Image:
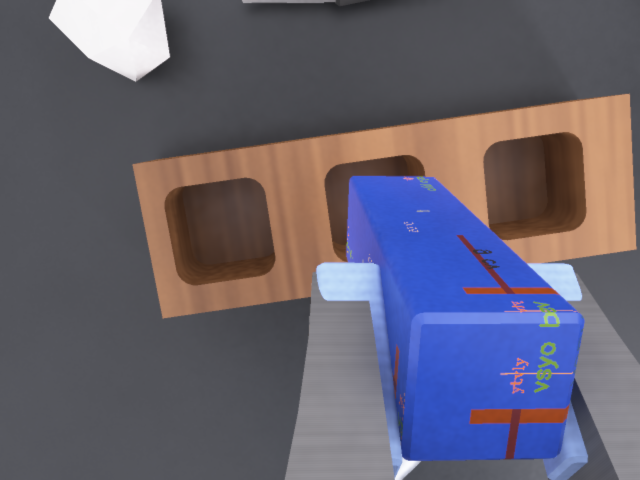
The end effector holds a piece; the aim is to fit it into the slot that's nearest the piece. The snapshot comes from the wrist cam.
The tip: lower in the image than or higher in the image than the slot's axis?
Higher
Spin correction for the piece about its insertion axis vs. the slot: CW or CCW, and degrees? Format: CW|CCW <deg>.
CCW 9
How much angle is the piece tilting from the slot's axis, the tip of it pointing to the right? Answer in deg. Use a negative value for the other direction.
-1
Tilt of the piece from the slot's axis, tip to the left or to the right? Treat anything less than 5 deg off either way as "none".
none
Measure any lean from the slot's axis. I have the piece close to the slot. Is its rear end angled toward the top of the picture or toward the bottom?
Bottom
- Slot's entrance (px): x=378, y=209
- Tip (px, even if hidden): x=390, y=217
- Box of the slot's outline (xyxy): [321, 152, 433, 265]
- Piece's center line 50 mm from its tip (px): x=458, y=335
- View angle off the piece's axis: 19 deg
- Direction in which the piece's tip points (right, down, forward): [-0.05, -0.32, 0.95]
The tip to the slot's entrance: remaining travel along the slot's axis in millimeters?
Can't tell exactly from nearly end-on: about 15 to 31 mm. A side view would help.
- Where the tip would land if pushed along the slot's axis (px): x=373, y=202
